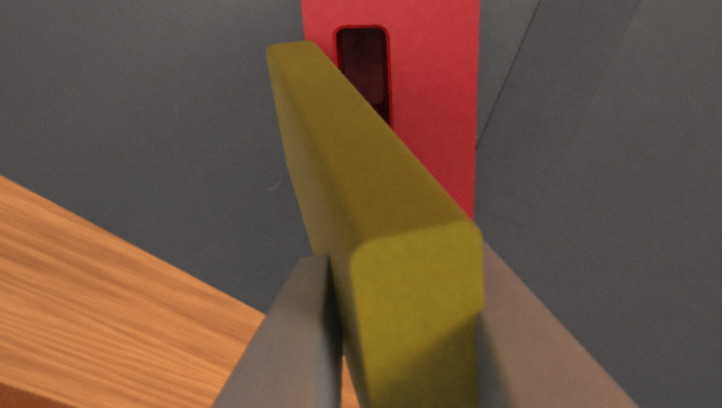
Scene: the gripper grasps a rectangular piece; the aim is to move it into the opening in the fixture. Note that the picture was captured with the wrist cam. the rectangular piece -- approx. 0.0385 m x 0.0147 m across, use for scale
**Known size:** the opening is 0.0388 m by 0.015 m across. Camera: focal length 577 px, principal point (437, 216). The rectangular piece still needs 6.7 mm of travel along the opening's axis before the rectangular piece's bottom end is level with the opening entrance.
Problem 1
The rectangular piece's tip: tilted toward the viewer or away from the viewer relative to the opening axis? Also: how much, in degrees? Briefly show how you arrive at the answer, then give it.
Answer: Tip at (302, 109)
50 mm back along its center line: (330, 167)
If it were straight, that would be at (283, 174)
The difference has a component of 10.9 px toward the viewer
At about 4.19 px/mm, that's 10.9 / 4.19 = 2.6 mm
Its back end leans asin(2.6 / 50) = 3° that way, so its tip points away from the viewer
Answer: 3 degrees away
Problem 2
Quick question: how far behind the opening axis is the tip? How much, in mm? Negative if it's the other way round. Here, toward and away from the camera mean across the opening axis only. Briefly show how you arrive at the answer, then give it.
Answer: Tip at (302, 109), opening at (364, 93)
Gap along the axis ≈ 6.7 mm
Pushed straight in, it lands at (304, 102)
Its miss has a component of 18.6 px away from the viewer
Scale that way ≈ 3.19 px/mm
Offset = 18.6 / 3.19 = 5.8 mm
Answer: 5.8
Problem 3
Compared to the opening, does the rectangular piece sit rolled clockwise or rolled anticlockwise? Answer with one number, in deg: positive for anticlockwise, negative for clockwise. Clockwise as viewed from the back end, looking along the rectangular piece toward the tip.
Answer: 3
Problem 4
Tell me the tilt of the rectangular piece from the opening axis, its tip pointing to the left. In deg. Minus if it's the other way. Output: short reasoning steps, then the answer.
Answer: Tip at (302, 109)
50 mm back along its center line: (330, 167)
If it were straight, that would be at (283, 174)
The difference has a component of 46.2 px to the right
At about 4.66 px/mm, that's 46.2 / 4.66 = 9.9 mm
Its back end leans asin(9.9 / 50) = 11° that way, so its tip points to the left
Answer: 11
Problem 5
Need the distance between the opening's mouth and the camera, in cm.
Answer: 18.3 cm
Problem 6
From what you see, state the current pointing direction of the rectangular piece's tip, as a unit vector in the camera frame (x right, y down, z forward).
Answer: [-0.32, -0.42, 0.85]
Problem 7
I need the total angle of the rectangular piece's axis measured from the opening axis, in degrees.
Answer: 12
